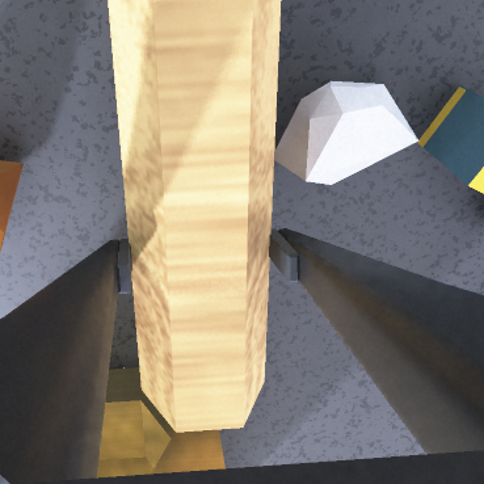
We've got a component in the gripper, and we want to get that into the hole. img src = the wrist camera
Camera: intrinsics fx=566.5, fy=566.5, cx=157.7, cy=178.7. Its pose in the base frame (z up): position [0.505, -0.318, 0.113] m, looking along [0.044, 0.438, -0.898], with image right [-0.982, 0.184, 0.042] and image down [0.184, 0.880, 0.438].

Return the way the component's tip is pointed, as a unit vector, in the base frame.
[0.13, 0.99, 0.00]
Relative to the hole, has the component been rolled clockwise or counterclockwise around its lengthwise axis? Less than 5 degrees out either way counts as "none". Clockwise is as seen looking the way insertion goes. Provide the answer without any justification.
none
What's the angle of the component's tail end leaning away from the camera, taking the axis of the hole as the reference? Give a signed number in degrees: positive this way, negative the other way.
0
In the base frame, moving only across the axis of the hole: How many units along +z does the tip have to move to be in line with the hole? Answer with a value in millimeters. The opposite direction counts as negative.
0.5
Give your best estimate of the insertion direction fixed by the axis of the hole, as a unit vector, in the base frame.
[0.13, 0.99, 0.00]
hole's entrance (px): (111, 442)
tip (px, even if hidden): (203, 388)
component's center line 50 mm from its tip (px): (198, 180)
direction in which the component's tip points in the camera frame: [0.05, 0.90, 0.44]
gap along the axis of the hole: 14.3 mm
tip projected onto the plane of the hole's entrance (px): (204, 434)
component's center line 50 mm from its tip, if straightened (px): (198, 180)
